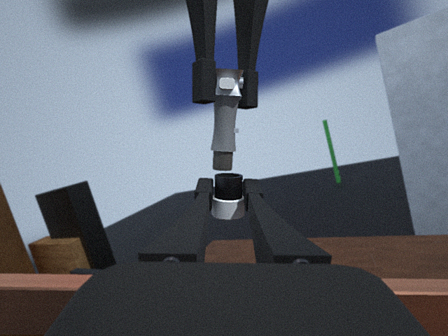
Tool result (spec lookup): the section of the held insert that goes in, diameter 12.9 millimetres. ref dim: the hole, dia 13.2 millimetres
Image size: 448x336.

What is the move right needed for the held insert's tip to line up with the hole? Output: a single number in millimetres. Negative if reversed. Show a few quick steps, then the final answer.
Leading end at [222, 169], hole at [228, 175]
Gap along the axis ≈ 1.5 mm
Pushed straight in, it lands at [222, 171]
Its miss has a component of 6.6 px left
Scale that way ≈ 1.59 px/mm
Offset = 6.6 / 1.59 = 4.2 mm
Answer: 4.2

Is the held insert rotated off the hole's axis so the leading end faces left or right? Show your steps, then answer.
Leading end at [222, 169]
50 mm back along its center line: [226, 90]
If it were straight, that would be at [223, 90]
The difference has a component of 3.0 px right
At about 1.6 px/mm, that's 3.0 / 1.6 = 1.9 mm
Its tail end leans asin(1.9 / 50) = 2° that way, so its leading end points left
Answer: left

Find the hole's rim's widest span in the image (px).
22

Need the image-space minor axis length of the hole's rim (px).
4

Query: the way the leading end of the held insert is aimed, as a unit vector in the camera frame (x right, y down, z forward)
[-0.05, 0.99, 0.13]
